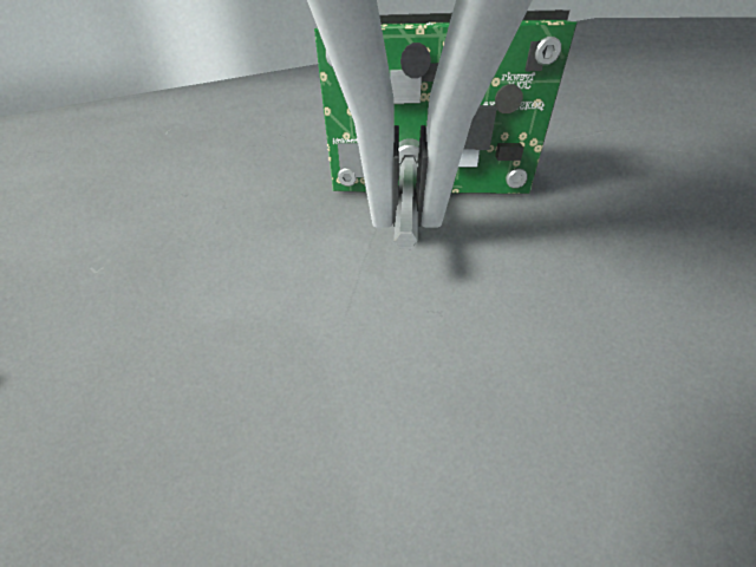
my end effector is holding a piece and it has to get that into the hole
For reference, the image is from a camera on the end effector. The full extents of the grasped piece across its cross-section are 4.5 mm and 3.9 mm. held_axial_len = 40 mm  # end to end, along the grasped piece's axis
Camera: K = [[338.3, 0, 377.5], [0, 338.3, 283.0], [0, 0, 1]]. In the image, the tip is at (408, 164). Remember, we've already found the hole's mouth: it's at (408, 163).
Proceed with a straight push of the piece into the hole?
Yes. It's lined up and straight, so guide it straight in.
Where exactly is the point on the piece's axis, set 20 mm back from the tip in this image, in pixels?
(407, 195)
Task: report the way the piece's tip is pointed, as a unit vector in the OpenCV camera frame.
[0.09, -0.63, 0.77]
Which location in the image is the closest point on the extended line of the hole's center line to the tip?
(408, 164)
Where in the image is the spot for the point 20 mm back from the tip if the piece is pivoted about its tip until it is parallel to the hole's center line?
(407, 195)
